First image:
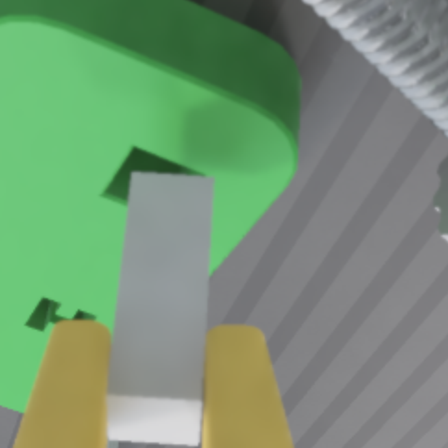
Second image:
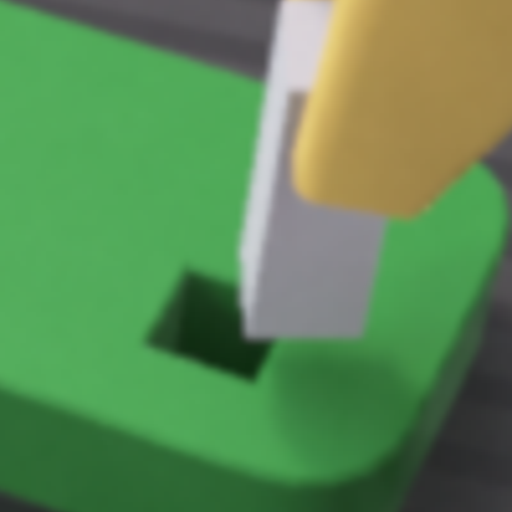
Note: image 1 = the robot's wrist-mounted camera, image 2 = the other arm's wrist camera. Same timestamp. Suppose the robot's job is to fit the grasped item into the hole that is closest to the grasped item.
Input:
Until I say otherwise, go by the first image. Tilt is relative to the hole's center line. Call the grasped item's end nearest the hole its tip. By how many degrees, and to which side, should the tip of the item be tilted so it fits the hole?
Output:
3° to the right

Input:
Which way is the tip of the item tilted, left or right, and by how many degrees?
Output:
Left, 3 degrees

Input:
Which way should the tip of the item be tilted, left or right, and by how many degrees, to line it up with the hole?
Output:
Right, 3 degrees

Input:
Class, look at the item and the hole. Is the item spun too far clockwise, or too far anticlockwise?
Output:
anticlockwise

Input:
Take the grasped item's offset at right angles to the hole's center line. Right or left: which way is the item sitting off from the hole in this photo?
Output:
right

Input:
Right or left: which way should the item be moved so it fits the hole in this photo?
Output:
left

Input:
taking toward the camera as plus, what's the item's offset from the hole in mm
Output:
+5.5 mm
